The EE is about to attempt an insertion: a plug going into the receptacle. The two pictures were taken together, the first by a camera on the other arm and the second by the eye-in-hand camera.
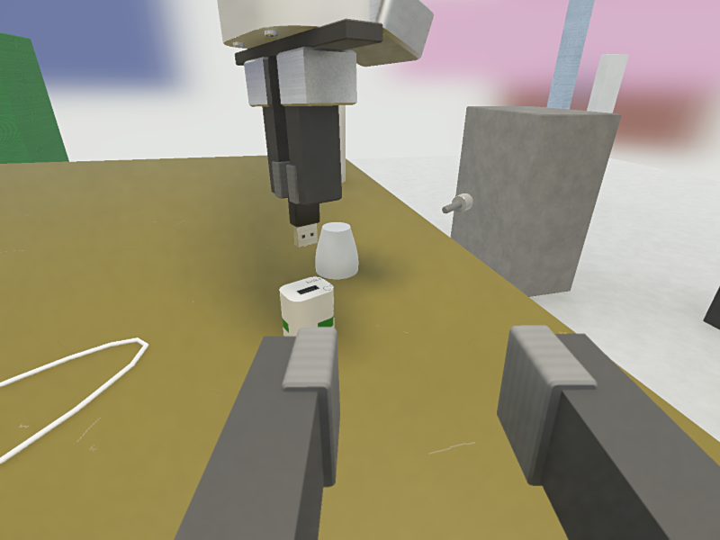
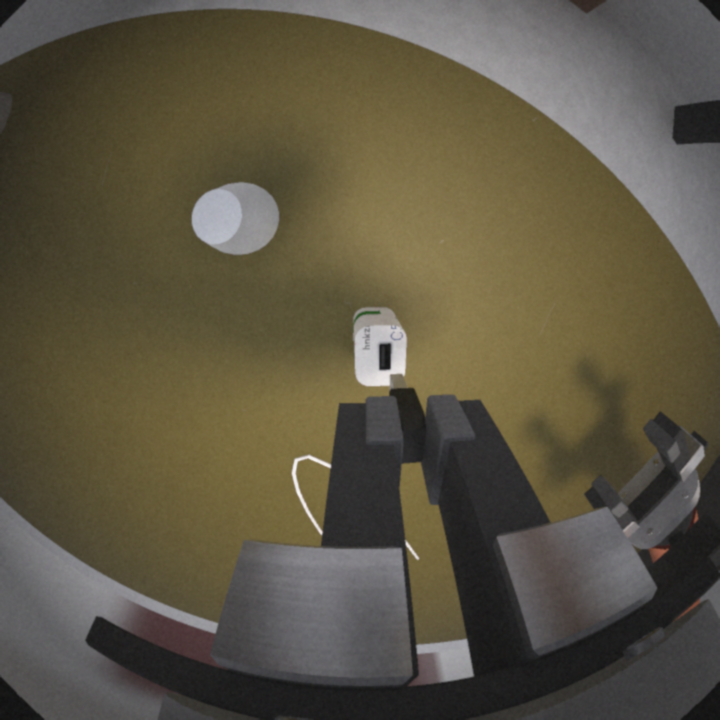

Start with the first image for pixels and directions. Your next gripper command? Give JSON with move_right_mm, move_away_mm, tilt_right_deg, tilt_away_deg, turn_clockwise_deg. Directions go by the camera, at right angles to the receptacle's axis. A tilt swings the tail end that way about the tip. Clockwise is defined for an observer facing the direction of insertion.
{"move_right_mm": -0.3, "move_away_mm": 0.2, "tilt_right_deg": 0, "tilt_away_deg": 0, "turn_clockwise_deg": 0}
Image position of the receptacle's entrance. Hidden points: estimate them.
(308, 289)
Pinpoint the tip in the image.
(306, 244)
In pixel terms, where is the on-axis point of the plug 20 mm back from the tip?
(304, 208)
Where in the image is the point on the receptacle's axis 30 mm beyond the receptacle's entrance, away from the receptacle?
(305, 241)
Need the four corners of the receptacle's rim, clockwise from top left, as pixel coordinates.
(296, 291), (315, 284), (320, 288), (300, 294)
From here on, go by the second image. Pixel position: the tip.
(395, 388)
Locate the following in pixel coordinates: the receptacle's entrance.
(385, 357)
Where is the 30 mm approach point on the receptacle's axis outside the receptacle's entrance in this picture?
(395, 391)
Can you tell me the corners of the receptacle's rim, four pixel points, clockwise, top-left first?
(379, 343), (391, 343), (390, 370), (378, 370)
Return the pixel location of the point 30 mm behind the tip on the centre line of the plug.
(411, 443)
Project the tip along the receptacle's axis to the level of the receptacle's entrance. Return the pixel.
(385, 356)
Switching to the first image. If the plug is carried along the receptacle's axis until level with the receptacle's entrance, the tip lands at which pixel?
(308, 289)
